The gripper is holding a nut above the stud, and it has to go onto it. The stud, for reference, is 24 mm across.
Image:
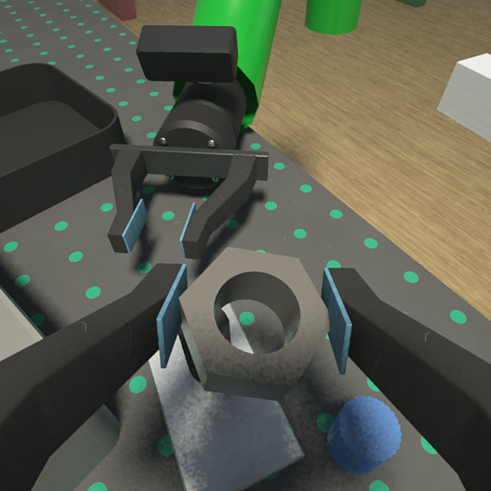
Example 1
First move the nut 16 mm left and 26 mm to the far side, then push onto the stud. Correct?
Not yet. Tilt the nut's top 7° left and 9° to the far side, pivoting on its bottom. Then make that move, and push it straight on.
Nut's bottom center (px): [247, 334]
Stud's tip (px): [203, 324]
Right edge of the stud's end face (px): [227, 321]
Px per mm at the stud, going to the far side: 2.0
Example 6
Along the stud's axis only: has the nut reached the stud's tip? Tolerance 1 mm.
No
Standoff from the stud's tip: 38 mm
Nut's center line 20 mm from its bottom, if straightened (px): [247, 301]
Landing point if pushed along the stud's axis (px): [247, 377]
